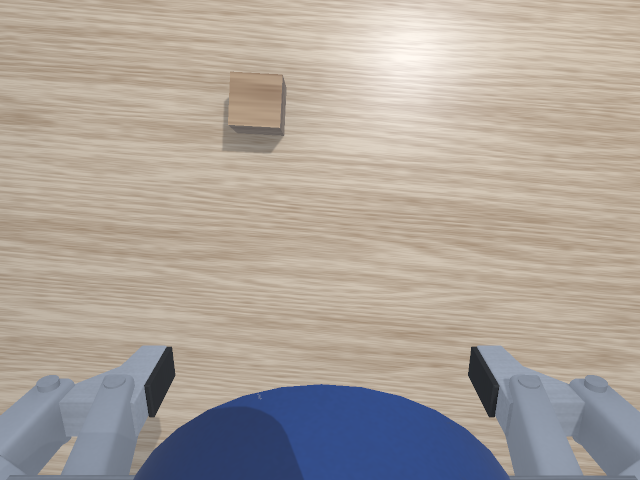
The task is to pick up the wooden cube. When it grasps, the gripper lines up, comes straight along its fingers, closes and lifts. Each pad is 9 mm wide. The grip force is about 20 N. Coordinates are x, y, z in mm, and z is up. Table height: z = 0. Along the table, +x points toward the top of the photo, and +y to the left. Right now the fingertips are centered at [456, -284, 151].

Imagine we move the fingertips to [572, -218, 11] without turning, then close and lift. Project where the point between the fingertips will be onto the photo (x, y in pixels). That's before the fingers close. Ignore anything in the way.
[203, 73]

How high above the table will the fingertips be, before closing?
11 mm

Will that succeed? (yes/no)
no
